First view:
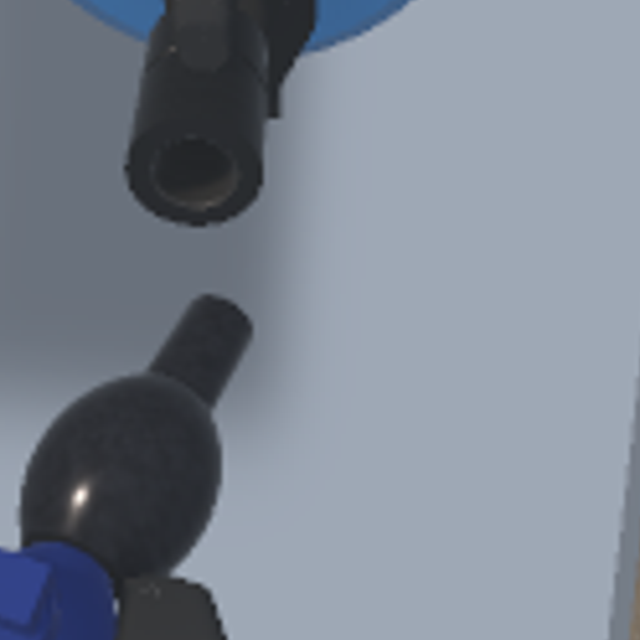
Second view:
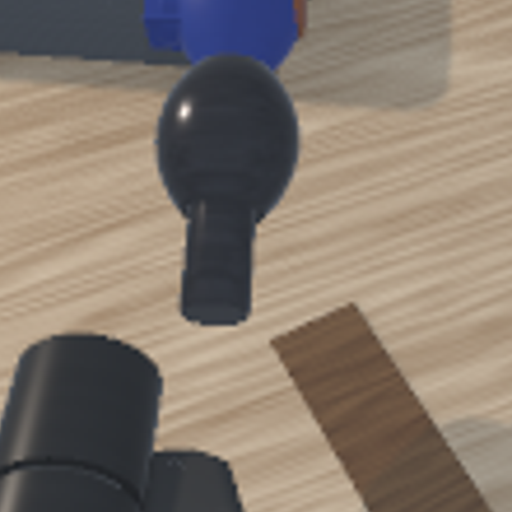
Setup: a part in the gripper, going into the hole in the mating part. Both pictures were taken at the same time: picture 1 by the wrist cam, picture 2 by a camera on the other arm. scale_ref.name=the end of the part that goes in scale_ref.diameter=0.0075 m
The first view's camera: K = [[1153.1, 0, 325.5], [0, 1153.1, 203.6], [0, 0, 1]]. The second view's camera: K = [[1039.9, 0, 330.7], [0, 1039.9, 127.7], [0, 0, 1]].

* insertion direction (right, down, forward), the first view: [-0.02, -0.64, 0.77]
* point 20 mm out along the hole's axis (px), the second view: [122, 231]
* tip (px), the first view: [220, 321]
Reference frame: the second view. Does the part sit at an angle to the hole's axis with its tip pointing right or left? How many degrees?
right, 3 degrees
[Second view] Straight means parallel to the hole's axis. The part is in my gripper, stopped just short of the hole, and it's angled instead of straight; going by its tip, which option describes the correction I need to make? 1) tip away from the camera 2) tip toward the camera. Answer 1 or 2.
2
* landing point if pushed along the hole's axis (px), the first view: [225, 253]
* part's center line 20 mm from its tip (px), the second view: [227, 146]
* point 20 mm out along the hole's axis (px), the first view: [179, 314]
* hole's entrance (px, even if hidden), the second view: [89, 380]
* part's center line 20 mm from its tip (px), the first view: [127, 477]
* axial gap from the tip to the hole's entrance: 1.02 cm
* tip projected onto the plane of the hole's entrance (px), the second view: [205, 396]
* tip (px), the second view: [214, 315]
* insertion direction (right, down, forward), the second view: [0.00, 0.63, -0.77]
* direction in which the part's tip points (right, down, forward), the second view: [-0.02, 0.87, -0.49]
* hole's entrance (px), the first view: [194, 173]
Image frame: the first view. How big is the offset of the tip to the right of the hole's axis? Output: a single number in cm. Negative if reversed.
+0.39
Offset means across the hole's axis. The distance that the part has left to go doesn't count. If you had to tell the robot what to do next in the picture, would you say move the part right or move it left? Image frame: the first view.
I'd say move it left.
